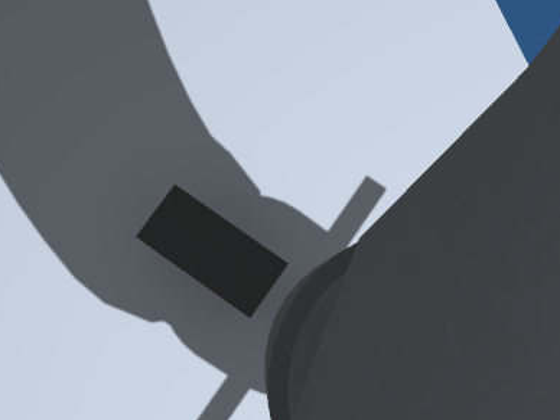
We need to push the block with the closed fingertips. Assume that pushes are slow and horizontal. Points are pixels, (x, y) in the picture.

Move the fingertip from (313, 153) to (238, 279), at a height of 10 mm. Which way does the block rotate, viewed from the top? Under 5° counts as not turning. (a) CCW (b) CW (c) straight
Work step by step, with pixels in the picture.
In the picture, it goes mostly down.
The center of mass is at (215, 254).
The push's line passes right of the center of mass.
Pushing down, right of the center of mass, turns it clockwise.
Answer: b
